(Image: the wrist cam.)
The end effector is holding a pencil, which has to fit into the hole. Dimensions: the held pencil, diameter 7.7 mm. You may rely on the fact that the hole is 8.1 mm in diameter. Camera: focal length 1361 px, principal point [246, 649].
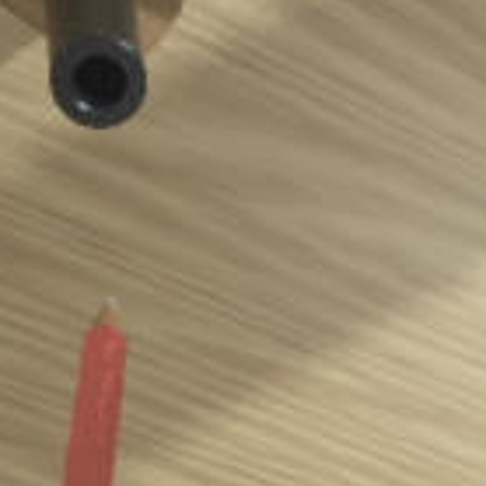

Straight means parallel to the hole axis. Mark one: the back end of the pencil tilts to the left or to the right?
left
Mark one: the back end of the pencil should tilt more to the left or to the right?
right
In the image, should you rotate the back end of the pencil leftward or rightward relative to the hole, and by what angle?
Rightward, 8°
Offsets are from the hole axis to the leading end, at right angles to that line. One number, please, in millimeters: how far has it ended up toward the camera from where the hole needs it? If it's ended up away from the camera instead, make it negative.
-31.0 mm
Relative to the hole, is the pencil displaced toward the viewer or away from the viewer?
Away from the viewer
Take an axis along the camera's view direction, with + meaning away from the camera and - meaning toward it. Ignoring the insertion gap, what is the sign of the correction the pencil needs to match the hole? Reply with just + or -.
-
